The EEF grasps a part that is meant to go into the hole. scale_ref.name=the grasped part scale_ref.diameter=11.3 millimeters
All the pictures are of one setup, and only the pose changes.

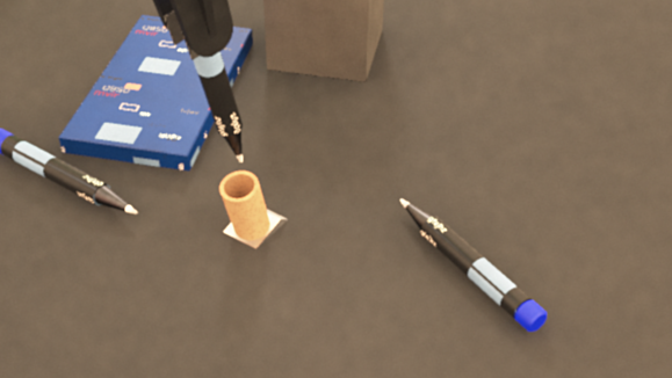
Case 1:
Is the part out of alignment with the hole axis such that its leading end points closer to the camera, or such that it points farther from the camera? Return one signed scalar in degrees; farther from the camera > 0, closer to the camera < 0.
-1
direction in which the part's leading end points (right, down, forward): [0.12, 0.53, 0.84]

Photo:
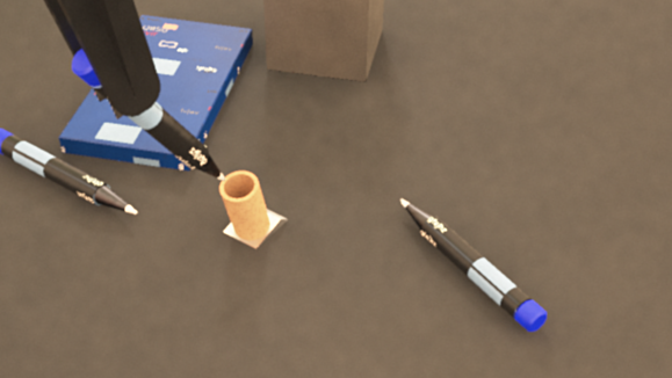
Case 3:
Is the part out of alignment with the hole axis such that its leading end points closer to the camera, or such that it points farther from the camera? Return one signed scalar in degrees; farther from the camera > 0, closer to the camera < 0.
6
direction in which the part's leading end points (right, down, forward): [0.38, 0.31, 0.87]

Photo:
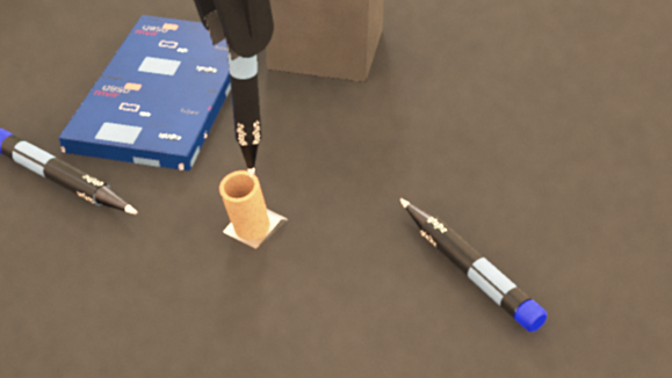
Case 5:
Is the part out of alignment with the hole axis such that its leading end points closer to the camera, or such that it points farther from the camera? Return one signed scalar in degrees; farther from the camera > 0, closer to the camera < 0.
-6
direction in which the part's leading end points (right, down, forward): [-0.03, 0.64, 0.77]

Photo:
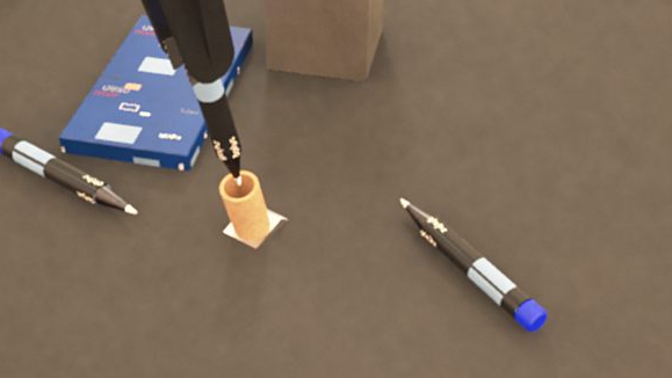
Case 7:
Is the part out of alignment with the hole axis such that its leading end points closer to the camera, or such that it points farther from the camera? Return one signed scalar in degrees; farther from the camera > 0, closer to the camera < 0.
0
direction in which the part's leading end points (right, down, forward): [0.10, 0.52, 0.85]

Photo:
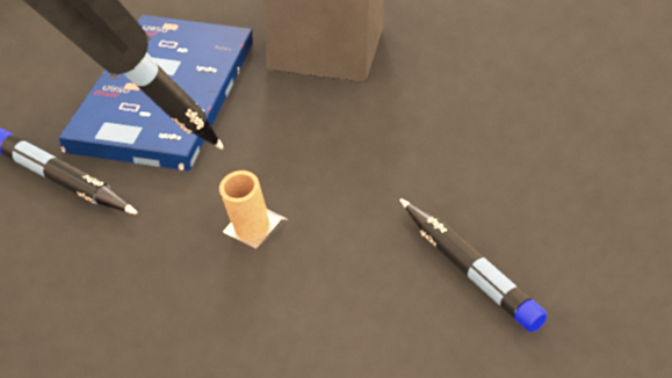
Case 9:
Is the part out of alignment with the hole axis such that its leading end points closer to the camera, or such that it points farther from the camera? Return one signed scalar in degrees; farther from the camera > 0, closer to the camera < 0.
4
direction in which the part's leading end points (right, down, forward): [0.38, 0.34, 0.86]

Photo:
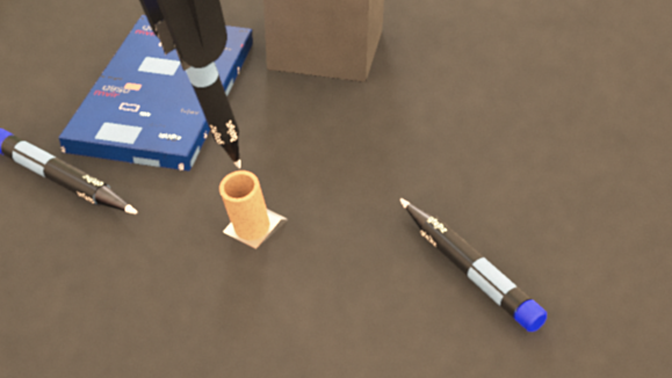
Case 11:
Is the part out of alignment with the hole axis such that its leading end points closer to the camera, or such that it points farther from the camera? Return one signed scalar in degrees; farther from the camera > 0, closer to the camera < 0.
2
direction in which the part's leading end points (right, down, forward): [0.13, 0.48, 0.87]

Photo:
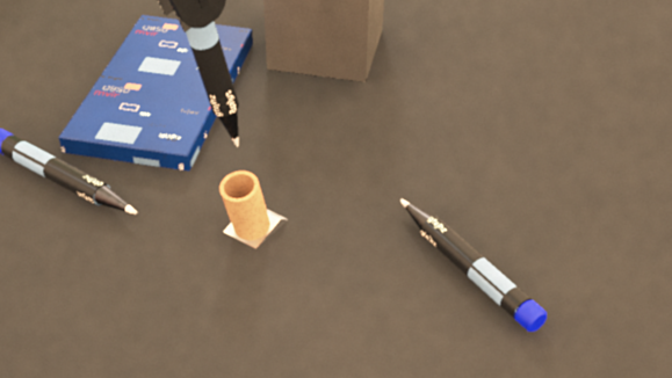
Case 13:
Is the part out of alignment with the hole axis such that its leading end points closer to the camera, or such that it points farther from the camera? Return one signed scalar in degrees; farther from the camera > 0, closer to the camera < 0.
-3
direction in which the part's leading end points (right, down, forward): [0.12, 0.55, 0.82]

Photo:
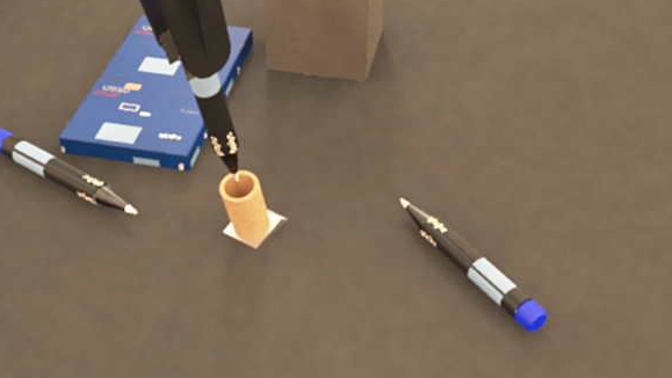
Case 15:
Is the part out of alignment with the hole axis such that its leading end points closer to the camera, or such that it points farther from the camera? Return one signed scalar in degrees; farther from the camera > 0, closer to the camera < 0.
0
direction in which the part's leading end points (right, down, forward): [0.10, 0.52, 0.85]
